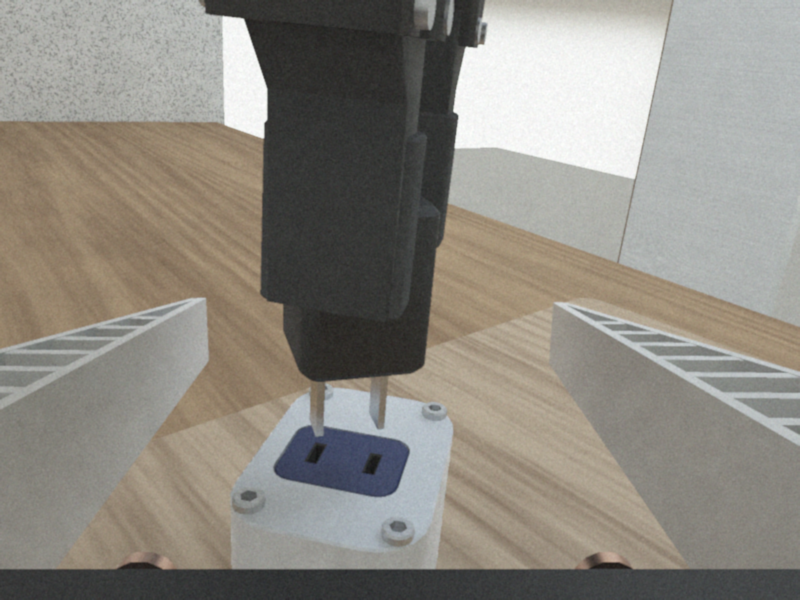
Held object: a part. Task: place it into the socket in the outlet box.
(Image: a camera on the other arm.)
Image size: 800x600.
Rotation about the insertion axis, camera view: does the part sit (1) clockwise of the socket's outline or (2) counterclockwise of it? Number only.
2
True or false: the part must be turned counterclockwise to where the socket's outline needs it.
False
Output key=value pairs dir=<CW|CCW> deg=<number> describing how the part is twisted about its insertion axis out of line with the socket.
dir=CCW deg=30
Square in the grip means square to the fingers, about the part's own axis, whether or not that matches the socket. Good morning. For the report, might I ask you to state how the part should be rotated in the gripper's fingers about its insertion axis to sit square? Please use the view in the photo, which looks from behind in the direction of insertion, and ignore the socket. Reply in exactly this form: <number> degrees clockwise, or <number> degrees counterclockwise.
30 degrees clockwise
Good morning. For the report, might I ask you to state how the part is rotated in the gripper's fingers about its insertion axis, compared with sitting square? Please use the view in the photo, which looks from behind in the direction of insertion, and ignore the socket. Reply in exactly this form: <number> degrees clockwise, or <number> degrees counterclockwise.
30 degrees counterclockwise
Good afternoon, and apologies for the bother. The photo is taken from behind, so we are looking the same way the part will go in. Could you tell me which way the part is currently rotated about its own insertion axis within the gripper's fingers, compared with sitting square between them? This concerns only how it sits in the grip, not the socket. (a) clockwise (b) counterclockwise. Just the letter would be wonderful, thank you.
b
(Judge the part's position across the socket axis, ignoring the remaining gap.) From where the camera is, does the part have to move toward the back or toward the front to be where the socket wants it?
back
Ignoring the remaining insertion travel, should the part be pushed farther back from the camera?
Yes.
